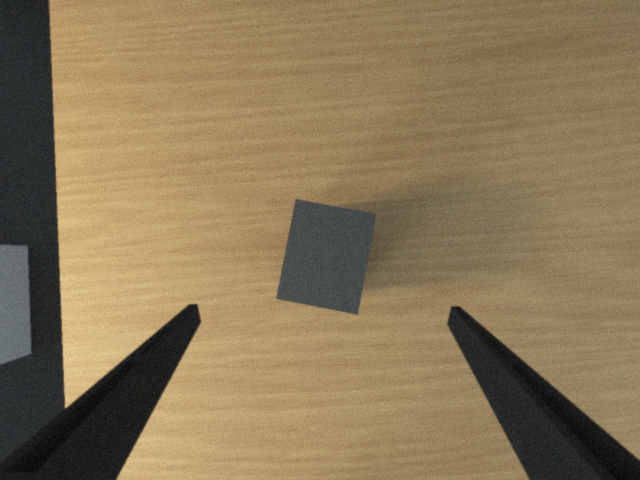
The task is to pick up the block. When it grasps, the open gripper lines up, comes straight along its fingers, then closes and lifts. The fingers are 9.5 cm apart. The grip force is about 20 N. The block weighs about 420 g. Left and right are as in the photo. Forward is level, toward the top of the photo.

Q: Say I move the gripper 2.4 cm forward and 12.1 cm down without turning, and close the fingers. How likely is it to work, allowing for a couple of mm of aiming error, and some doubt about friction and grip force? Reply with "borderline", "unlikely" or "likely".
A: likely
